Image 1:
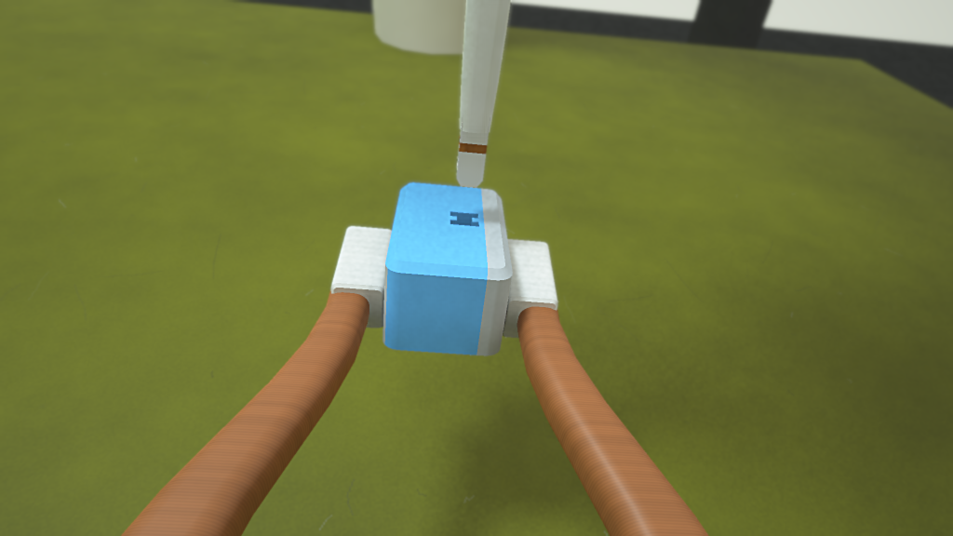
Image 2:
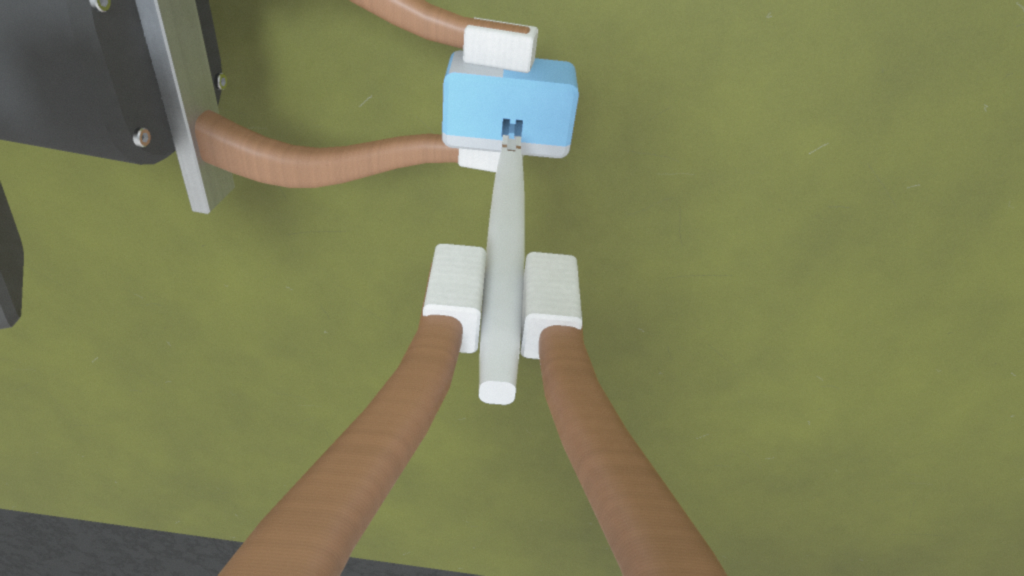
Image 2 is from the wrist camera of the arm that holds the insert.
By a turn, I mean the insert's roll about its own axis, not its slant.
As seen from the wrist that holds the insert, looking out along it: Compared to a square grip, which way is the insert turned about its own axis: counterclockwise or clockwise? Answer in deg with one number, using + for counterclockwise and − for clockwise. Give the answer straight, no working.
0
